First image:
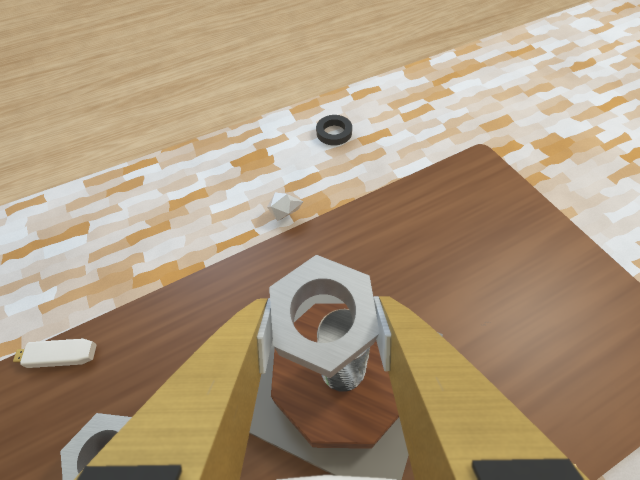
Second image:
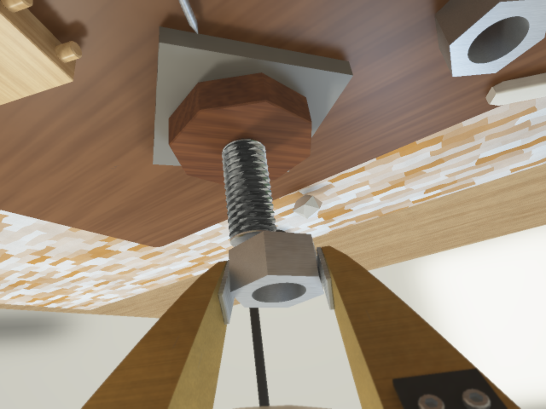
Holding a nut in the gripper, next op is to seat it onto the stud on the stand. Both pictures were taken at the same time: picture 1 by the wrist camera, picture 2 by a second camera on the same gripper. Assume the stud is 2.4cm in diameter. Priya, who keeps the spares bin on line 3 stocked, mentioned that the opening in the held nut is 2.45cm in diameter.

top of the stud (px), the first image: (344, 333)
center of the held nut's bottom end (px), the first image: (323, 322)
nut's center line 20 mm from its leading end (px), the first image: (323, 309)
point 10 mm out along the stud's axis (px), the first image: (344, 324)
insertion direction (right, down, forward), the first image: [0.03, 0.55, 0.83]
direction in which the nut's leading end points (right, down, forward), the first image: [0.01, 0.42, 0.91]
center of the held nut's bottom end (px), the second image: (274, 252)
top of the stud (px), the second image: (254, 241)
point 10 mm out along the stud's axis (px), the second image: (256, 261)
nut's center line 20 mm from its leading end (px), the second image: (279, 292)
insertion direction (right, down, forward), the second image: [-0.13, -0.89, 0.43]
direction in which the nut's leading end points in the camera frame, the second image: [-0.10, -0.82, 0.56]
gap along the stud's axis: 6 mm
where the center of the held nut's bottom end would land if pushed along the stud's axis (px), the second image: (272, 240)
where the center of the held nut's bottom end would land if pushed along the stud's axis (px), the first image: (323, 327)
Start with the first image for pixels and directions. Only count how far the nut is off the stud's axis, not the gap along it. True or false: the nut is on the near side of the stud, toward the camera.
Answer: False
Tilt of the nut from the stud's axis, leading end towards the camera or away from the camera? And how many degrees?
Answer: away, 9 deg
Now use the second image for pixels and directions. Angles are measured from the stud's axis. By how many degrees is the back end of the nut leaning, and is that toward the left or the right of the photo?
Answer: 2°, toward the left.
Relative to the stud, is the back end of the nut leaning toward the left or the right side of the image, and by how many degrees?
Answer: Toward the left side, 2 degrees
